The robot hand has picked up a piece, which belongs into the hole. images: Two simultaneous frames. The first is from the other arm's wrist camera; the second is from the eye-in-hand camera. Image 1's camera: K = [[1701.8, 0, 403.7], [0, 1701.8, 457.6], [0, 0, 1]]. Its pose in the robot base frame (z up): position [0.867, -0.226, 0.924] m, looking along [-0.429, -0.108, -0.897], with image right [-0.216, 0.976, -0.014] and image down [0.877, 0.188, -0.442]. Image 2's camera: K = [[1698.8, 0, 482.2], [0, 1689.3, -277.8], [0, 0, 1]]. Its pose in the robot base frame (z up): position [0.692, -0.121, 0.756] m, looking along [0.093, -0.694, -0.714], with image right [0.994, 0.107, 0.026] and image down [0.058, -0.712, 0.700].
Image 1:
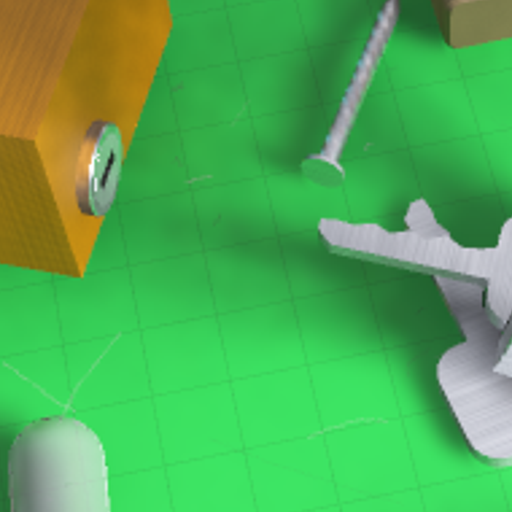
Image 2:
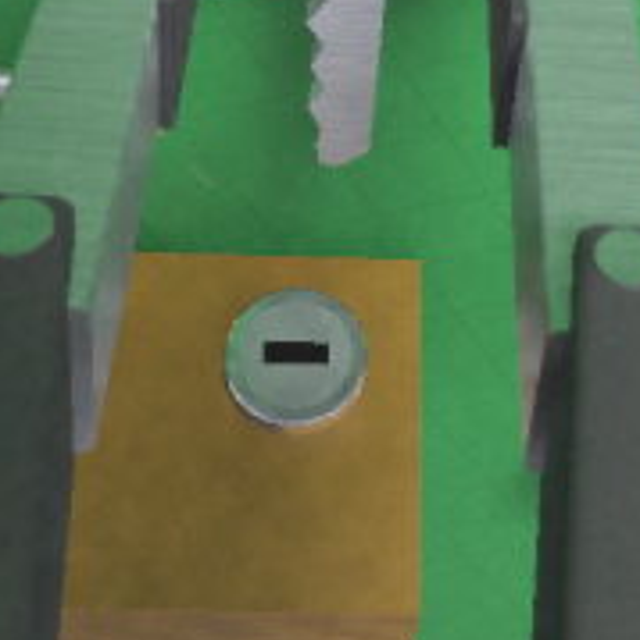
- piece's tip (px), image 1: (319, 227)
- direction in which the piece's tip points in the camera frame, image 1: [-0.97, -0.22, 0.04]
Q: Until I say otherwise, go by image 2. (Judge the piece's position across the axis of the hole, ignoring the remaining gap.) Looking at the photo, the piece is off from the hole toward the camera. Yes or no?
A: No
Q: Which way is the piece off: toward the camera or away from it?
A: Away from the camera, 3.1 mm.
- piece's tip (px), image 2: (331, 154)
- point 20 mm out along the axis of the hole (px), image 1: (209, 188)
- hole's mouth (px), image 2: (296, 353)
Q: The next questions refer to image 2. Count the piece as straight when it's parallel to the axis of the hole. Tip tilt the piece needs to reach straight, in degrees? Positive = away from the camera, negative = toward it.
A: +4°
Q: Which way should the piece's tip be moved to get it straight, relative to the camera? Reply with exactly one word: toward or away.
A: away
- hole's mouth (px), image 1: (107, 170)
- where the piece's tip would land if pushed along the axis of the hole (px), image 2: (316, 330)
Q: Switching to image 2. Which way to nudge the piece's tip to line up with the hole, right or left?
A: left
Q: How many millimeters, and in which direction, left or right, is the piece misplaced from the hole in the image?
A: 2.3 mm, right
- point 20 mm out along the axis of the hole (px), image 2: (301, 275)
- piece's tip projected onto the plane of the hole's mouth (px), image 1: (106, 189)
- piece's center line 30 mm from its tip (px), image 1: (475, 262)
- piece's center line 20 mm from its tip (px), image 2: (340, 36)
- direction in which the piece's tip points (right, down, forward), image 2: [-0.10, 0.76, 0.64]
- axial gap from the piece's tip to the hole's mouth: 41.8 mm
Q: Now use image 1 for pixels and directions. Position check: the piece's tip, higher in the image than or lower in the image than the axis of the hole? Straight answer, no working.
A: lower
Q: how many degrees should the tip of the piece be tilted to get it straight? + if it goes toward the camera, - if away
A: -4°
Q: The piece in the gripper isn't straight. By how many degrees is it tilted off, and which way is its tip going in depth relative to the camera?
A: 4°, tip toward the camera
